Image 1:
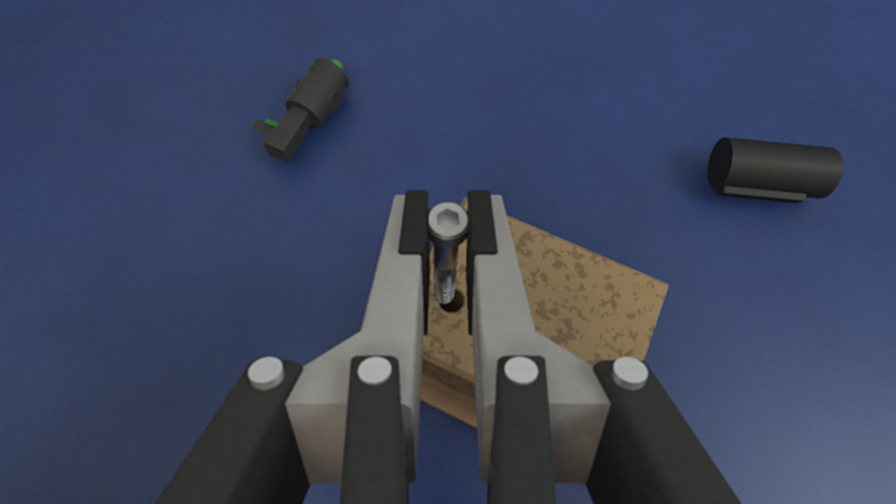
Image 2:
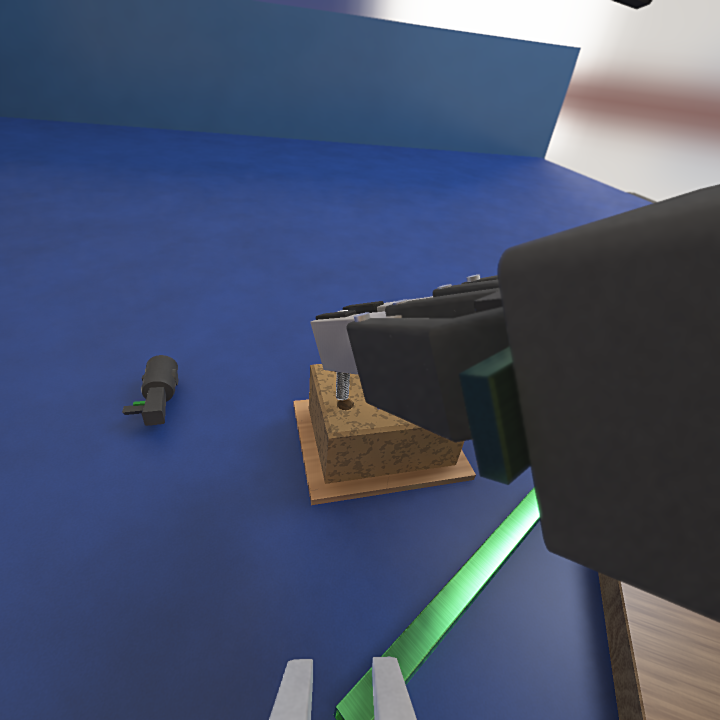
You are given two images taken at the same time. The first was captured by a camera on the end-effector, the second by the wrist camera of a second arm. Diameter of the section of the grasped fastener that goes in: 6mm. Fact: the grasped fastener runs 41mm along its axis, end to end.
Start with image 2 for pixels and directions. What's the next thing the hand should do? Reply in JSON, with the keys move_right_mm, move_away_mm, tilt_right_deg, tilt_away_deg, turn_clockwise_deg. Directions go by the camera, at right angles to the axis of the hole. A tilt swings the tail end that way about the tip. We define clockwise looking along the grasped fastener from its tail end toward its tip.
{"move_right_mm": 1.6, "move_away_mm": 1.5, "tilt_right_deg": 2, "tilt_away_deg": -4, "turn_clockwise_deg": 0}
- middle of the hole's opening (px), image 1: (451, 299)
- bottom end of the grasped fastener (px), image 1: (443, 294)
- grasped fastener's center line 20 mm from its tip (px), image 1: (445, 262)
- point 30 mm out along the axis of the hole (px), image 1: (452, 261)
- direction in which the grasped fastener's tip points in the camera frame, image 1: [-0.03, 0.46, 0.89]
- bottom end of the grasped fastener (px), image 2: (342, 396)
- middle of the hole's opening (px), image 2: (344, 403)
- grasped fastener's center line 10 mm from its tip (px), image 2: (343, 378)
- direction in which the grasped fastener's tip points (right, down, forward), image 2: [-0.06, 0.85, 0.53]
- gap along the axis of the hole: 5 mm
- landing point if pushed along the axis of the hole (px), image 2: (341, 405)
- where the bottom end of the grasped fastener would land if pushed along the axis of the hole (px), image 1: (443, 299)
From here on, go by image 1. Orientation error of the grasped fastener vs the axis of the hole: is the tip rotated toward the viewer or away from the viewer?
toward
